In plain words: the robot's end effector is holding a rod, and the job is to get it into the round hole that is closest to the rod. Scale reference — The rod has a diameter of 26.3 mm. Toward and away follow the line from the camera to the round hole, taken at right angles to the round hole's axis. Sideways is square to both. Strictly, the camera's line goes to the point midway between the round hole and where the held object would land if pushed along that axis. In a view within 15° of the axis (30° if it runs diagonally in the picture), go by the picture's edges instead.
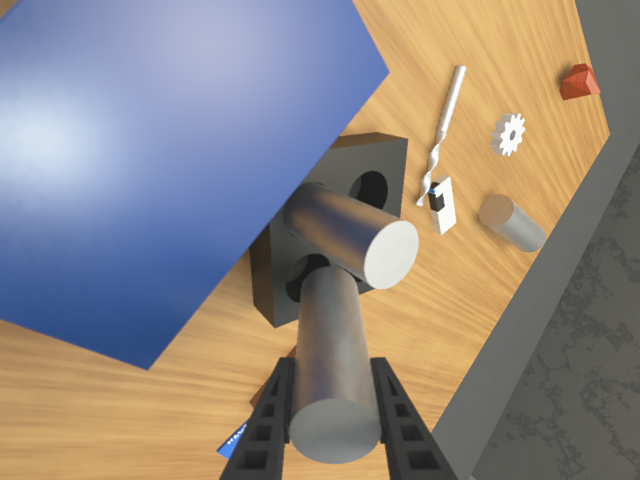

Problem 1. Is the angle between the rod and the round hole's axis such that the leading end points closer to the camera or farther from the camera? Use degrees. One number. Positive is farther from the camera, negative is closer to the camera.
26
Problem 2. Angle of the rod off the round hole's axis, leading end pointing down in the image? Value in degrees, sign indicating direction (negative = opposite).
-24
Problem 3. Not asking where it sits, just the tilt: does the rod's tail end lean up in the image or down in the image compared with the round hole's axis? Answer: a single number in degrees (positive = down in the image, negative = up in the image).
24
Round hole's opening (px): (309, 278)
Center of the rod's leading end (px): (329, 291)
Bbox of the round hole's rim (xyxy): [285, 253, 331, 303]
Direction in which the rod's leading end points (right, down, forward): [0.00, -0.41, 0.91]
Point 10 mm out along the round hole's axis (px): (320, 287)
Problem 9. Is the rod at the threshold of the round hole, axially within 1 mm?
No
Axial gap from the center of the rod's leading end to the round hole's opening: 16.9 mm
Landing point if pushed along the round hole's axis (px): (309, 276)
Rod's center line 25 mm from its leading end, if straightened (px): (364, 318)
